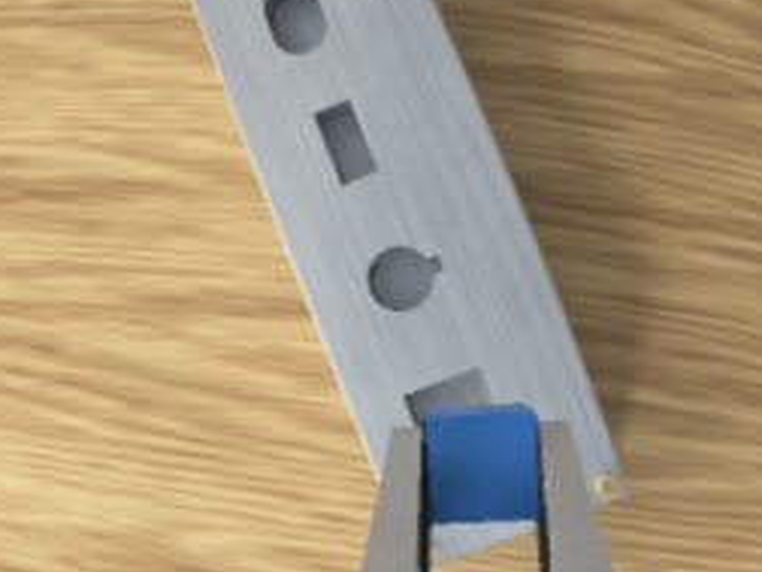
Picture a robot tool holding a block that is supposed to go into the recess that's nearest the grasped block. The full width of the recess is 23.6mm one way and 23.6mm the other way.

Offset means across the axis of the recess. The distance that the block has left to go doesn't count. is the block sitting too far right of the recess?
yes
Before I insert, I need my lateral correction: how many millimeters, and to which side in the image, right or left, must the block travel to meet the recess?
6.2 mm, left
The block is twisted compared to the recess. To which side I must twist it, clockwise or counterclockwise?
Counterclockwise
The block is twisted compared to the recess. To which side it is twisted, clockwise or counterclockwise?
Clockwise
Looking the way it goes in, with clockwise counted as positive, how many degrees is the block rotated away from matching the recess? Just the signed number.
+19
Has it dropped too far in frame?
No
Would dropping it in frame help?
Yes
